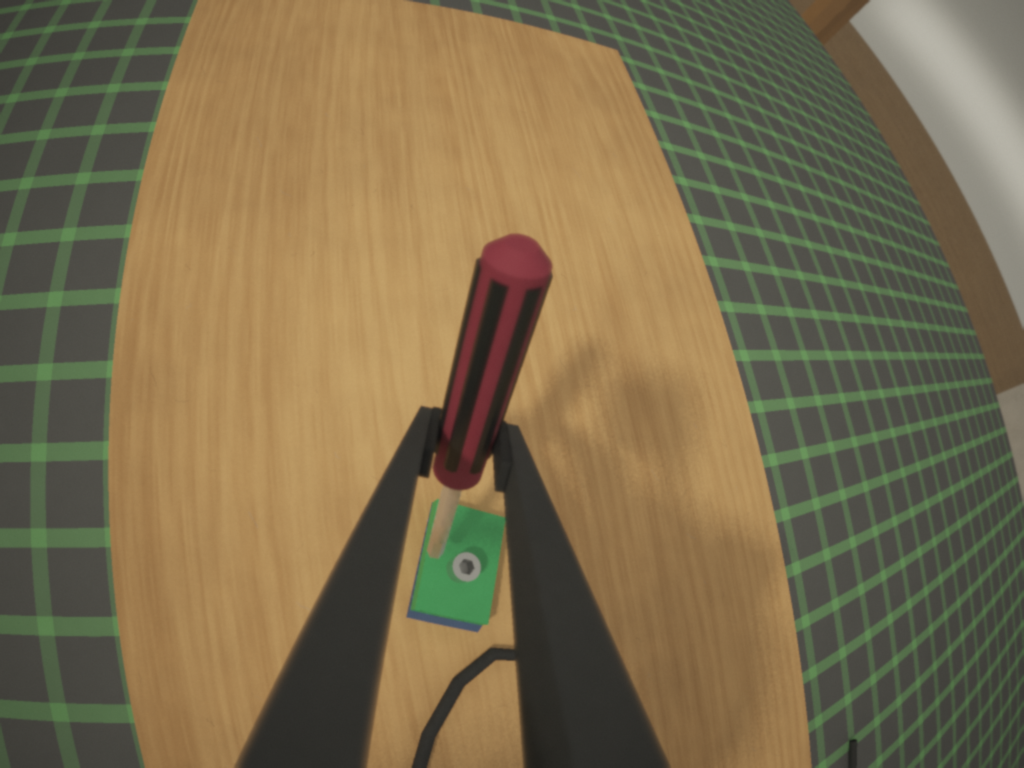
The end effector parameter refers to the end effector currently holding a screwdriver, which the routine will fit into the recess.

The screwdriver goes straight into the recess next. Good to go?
Not yet. Swing the screwdriver's back end 21 degrees down in the image, pivoting on its tip. Move the screwdriver 8 mm down in the image and 10 mm away from the camera. Then push it straight in.
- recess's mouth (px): (466, 566)
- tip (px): (434, 552)
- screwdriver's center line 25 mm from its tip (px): (446, 509)
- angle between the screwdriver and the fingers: 63 degrees
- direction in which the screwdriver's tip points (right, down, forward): [-0.23, 0.70, 0.68]
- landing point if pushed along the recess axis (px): (428, 555)
